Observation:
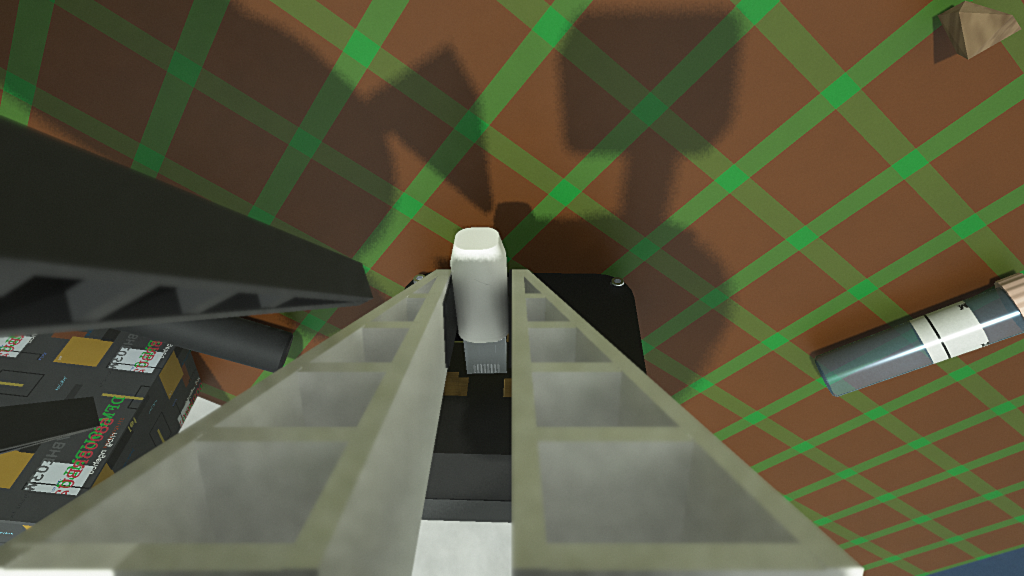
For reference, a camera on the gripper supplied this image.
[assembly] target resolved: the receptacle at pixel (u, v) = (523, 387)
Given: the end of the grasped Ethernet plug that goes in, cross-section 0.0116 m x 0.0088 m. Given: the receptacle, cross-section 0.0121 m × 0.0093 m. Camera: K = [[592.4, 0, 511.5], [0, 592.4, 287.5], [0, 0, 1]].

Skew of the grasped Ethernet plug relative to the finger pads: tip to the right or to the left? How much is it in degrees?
2° right

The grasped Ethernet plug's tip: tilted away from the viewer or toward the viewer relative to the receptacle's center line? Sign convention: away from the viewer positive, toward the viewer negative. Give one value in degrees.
-6

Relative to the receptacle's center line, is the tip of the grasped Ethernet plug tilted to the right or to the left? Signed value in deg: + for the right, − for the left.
1
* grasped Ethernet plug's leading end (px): x=487, y=366
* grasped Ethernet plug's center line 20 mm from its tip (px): x=483, y=313
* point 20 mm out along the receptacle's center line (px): x=522, y=345
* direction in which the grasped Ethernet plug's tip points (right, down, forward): [0.04, 0.80, 0.60]
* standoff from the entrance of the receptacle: 11.3 mm
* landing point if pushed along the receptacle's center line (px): x=489, y=389
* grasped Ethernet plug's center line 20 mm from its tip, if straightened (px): x=484, y=319
